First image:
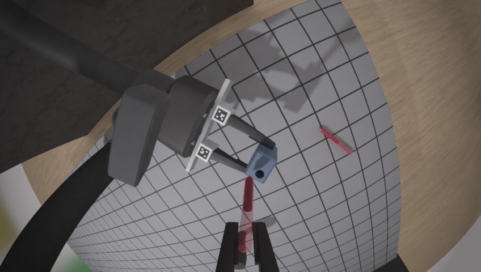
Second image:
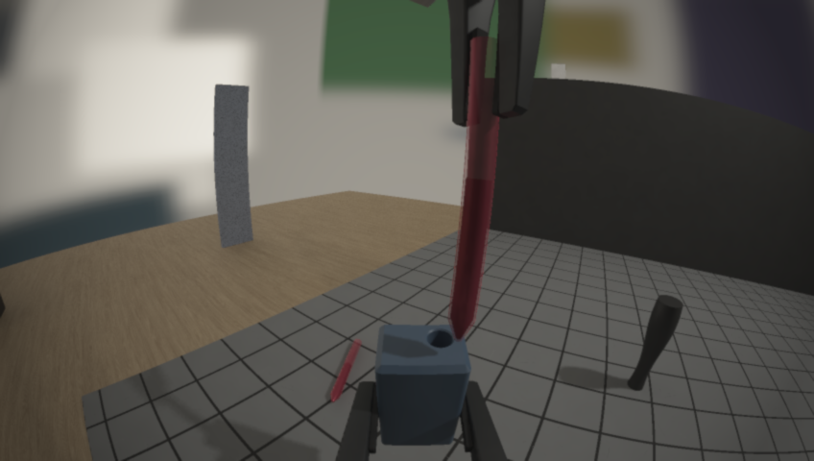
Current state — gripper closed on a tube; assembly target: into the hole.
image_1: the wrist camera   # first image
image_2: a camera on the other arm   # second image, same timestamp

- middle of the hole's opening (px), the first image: x=259, y=174
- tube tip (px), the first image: x=249, y=176
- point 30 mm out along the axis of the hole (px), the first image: x=256, y=188
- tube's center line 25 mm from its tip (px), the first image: x=248, y=191
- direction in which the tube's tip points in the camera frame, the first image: [0.08, -0.31, 0.95]
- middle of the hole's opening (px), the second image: x=440, y=337
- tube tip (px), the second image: x=458, y=340
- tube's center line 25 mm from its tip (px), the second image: x=469, y=262
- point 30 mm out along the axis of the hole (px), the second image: x=447, y=259
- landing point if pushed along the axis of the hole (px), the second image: x=455, y=354
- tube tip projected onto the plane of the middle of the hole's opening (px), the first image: x=250, y=173
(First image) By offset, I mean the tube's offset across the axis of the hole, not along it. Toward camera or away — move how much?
2.5 mm toward the camera.
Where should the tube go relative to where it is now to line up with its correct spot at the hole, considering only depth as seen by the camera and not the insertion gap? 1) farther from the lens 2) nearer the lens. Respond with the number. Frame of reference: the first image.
2
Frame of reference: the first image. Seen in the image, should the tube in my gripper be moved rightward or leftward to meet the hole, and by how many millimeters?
Rightward, 8.8 mm
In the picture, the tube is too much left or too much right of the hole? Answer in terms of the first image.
Too much left
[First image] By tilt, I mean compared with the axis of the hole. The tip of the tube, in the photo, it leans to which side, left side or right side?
left
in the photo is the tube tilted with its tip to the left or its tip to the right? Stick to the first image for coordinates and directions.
left
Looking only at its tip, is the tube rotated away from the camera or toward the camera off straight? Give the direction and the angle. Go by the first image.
Toward the camera, 5°
